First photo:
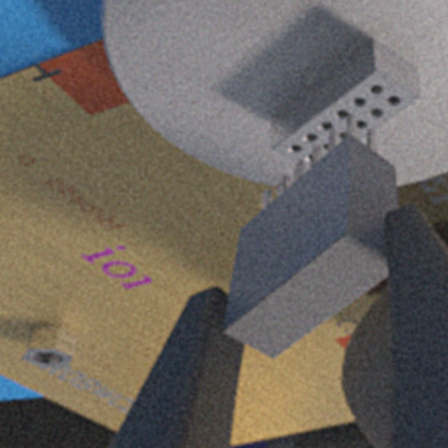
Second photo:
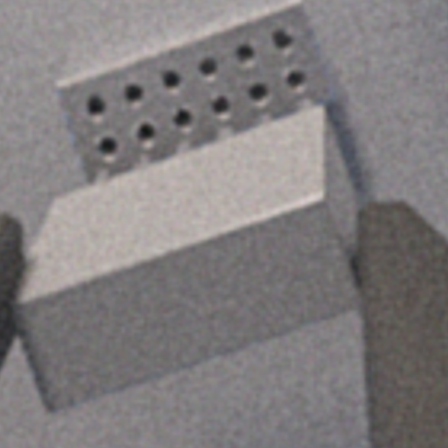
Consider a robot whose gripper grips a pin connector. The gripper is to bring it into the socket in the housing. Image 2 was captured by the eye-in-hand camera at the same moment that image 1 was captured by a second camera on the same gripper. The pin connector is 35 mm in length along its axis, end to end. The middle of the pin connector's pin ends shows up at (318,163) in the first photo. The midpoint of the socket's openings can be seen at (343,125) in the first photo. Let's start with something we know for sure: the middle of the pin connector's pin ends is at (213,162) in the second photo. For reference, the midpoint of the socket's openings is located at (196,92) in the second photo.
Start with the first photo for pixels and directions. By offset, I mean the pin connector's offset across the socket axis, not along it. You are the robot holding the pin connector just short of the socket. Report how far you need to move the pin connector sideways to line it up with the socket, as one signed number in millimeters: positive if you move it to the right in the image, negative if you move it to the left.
+5.3 mm

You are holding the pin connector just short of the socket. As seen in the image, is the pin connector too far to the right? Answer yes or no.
No

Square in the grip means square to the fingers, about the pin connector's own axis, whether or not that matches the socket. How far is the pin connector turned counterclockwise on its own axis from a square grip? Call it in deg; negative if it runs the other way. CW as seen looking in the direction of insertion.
17.5

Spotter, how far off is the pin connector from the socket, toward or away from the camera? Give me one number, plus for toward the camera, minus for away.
+4.6 mm

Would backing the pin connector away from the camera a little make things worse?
No
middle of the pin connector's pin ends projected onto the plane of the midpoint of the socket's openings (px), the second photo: (214,146)

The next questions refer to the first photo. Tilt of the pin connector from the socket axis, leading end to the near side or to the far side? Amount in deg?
13.0 degrees to the far side

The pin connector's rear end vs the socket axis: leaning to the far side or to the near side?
near side

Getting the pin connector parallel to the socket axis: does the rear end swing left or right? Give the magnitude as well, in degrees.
2.9 degrees right

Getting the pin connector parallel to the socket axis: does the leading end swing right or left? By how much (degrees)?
2.9 degrees left
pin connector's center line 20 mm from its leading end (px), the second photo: (198,237)
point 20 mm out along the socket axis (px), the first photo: (346,202)
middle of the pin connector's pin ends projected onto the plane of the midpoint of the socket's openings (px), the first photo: (318,112)
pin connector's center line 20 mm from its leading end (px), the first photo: (312,235)
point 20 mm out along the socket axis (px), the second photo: (191,111)

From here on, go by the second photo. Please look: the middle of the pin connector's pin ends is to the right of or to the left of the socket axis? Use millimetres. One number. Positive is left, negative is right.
-2.5
